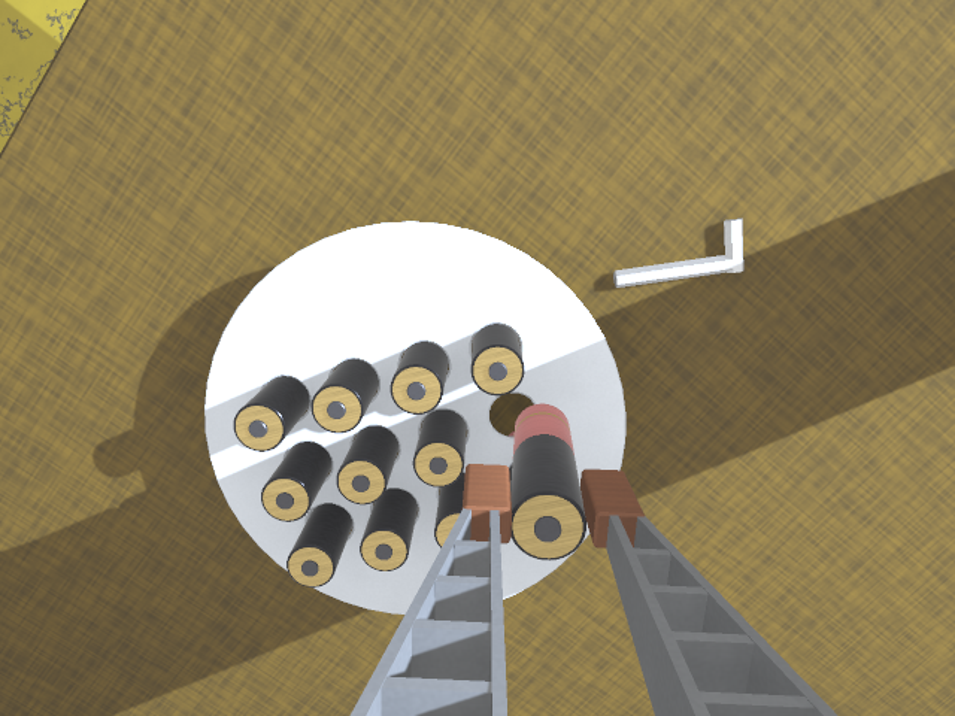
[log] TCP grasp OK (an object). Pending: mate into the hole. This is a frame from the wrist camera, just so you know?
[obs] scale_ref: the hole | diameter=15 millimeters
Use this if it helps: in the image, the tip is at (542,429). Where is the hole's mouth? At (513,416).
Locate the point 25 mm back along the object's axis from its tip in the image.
(544,469)

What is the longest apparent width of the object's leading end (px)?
55

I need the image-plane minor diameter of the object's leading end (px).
51

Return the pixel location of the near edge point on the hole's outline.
(508,393)

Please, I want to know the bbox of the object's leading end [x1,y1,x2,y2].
[514, 403, 569, 454]

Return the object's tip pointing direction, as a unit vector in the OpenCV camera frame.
[0.08, -0.25, 0.96]

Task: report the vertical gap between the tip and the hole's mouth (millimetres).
29

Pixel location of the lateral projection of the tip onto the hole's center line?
(518,455)

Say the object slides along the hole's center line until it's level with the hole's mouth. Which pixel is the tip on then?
(533,393)

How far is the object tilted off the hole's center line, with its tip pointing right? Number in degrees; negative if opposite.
4

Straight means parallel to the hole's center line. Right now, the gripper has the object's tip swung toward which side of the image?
Right

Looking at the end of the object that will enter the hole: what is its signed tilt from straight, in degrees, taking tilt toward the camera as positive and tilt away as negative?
-2°

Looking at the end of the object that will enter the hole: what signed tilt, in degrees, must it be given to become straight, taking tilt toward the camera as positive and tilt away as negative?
2°

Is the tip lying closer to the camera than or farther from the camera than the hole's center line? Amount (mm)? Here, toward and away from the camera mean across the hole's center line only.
6 mm closer

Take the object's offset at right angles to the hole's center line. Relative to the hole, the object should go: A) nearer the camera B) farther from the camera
B

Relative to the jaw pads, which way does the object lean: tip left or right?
Right
